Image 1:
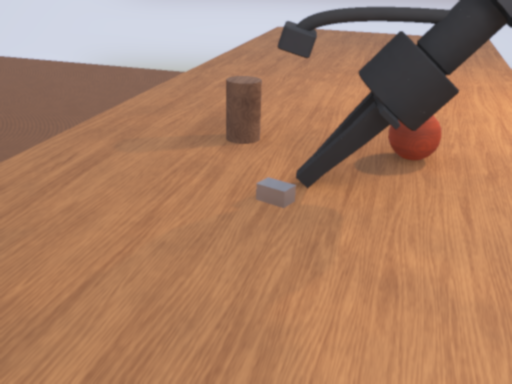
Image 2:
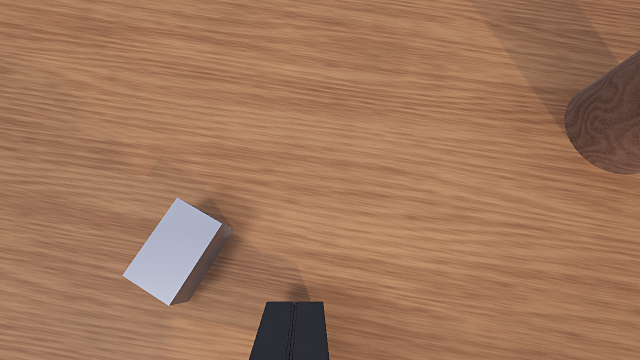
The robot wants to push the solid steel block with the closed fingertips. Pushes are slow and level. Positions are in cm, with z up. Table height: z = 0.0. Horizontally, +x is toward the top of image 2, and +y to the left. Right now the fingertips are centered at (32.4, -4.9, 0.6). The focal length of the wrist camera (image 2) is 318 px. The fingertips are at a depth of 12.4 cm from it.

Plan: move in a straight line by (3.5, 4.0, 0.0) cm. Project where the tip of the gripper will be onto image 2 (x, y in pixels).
(203, 228)

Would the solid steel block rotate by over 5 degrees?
Yes
